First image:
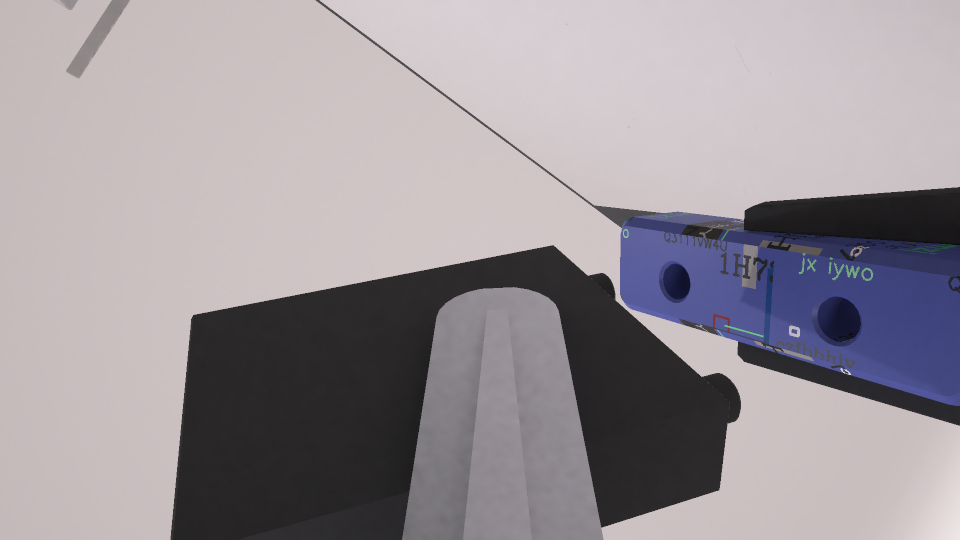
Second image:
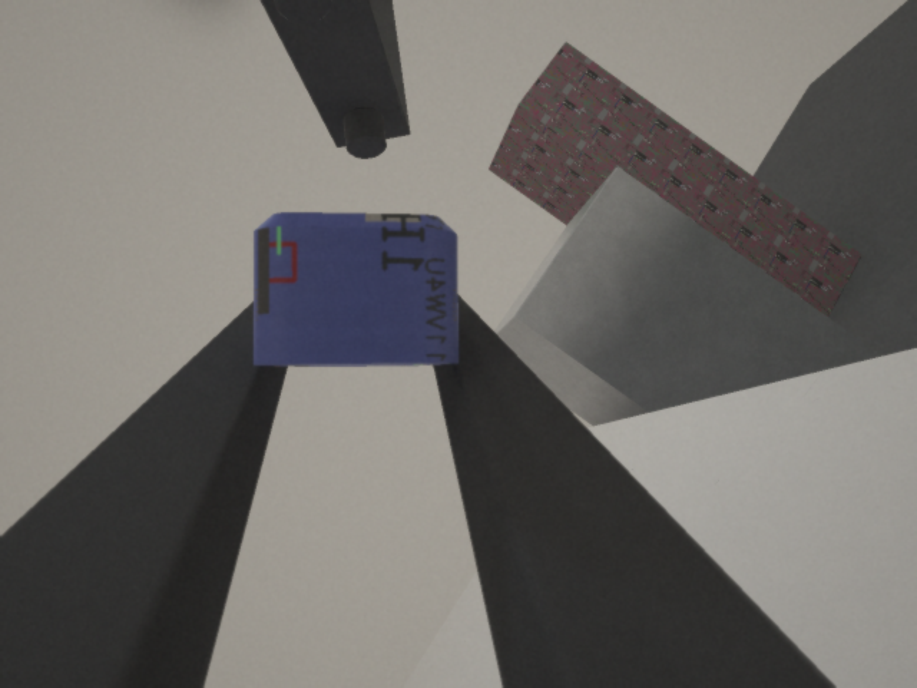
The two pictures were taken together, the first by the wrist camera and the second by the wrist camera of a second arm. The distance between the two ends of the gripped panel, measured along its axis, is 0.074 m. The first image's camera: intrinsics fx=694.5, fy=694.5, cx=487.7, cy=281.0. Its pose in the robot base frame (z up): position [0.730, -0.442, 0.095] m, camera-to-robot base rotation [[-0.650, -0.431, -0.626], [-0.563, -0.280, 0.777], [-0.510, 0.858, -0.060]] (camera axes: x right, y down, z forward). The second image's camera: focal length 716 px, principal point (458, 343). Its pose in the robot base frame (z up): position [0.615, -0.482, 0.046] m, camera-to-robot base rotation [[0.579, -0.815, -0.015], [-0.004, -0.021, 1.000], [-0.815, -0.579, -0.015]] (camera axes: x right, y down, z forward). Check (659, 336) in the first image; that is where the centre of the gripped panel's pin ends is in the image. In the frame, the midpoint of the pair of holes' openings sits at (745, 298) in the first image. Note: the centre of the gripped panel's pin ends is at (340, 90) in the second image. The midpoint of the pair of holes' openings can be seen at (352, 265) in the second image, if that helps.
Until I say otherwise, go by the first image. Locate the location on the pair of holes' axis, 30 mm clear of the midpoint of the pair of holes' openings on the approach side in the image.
(627, 325)
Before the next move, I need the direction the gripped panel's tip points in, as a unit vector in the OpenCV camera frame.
[0.94, -0.19, 0.27]
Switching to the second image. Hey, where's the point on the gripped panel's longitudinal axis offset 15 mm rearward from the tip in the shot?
(331, 8)
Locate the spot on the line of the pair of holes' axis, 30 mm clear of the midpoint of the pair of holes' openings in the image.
(351, 79)
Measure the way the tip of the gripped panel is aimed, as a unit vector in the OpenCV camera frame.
[0.14, 0.96, -0.25]
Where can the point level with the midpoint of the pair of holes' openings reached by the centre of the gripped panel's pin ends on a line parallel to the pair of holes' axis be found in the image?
(341, 261)
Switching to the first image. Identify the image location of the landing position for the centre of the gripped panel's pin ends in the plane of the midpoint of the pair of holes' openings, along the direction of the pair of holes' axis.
(763, 311)
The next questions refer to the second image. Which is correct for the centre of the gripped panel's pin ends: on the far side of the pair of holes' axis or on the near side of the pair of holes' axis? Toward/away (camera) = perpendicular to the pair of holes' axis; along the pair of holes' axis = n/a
near side
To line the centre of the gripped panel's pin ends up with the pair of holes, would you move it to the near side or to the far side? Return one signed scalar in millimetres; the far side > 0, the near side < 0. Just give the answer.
4.1
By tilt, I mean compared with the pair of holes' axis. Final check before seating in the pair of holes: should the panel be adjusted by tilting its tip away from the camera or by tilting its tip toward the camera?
It should be adjusted by tilting its tip 14° away from the camera.
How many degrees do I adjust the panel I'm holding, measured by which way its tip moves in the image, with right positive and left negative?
-5°
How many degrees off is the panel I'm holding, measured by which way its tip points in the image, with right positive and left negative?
5°
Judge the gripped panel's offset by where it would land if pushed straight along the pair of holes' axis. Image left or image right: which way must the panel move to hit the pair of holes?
Image right
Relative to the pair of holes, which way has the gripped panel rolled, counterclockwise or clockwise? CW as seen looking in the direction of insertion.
clockwise
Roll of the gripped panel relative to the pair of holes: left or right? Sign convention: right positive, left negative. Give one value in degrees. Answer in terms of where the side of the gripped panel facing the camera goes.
-12
